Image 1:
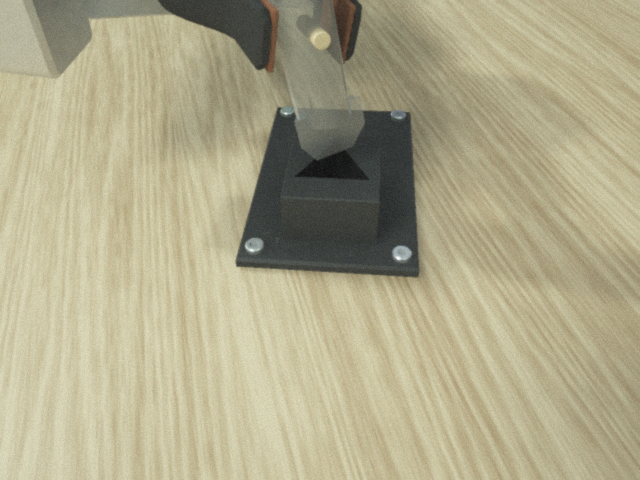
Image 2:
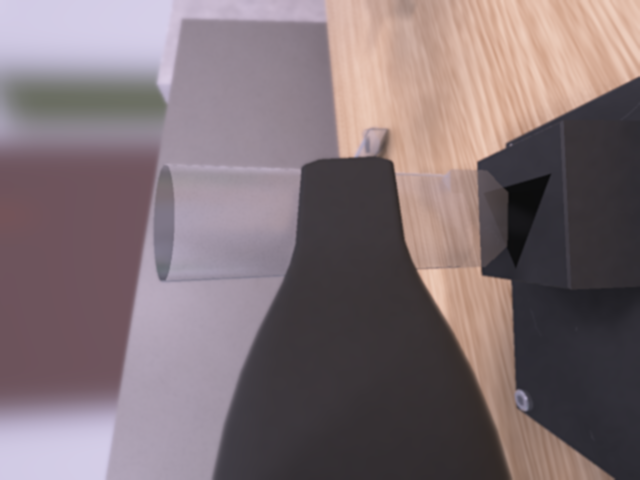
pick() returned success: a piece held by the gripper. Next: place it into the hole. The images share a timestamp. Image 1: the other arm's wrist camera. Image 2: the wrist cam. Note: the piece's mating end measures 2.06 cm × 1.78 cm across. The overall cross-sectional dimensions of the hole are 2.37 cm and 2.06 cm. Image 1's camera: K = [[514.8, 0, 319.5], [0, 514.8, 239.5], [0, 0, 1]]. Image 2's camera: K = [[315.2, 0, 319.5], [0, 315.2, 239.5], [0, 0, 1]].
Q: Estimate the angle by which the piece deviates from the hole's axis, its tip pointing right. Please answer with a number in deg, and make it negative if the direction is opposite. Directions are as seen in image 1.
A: 10

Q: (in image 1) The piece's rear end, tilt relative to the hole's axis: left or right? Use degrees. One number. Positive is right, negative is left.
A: -10
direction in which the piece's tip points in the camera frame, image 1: [0.19, 0.69, 0.70]
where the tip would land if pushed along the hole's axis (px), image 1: [330, 161]
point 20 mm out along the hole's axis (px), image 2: [433, 214]
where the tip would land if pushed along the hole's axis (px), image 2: [516, 218]

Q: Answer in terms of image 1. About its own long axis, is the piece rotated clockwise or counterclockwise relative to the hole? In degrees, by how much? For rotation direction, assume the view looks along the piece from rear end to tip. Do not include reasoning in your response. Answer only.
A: 26 deg counterclockwise

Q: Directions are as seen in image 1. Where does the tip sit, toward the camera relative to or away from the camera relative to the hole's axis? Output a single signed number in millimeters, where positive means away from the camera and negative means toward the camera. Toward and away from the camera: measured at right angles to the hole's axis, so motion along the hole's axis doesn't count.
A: 1.7
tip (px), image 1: [330, 147]

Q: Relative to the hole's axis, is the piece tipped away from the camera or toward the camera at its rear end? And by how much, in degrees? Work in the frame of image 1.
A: 1 deg away
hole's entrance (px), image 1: [333, 164]
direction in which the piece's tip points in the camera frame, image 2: [0.97, -0.02, 0.25]
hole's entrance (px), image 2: [513, 212]
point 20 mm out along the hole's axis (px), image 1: [333, 110]
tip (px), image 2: [495, 219]
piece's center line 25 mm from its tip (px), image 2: [400, 219]
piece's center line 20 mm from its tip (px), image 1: [318, 91]

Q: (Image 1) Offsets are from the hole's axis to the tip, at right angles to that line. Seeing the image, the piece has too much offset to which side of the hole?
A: The left

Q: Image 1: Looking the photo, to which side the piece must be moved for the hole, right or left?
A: Right
